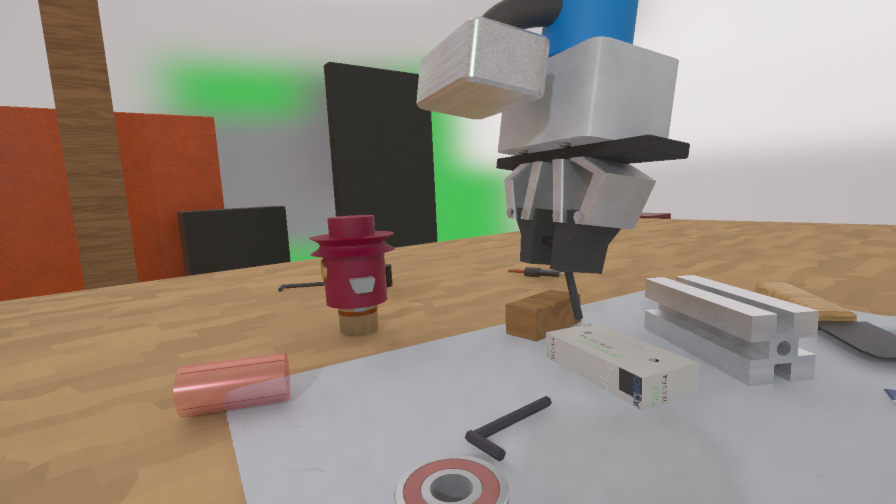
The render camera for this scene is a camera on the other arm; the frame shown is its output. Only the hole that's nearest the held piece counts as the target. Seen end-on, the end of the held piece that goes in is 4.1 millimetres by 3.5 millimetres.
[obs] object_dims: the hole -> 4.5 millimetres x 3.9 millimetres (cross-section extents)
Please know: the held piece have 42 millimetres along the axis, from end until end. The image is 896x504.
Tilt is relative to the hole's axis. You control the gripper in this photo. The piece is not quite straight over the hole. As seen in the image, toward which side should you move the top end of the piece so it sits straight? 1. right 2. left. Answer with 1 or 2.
1

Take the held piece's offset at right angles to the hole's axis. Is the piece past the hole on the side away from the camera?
No

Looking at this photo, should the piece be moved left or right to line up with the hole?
It should be moved right.

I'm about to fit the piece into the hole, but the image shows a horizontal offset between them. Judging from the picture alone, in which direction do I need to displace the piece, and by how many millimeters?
Right, 4.2 mm.

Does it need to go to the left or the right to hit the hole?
right
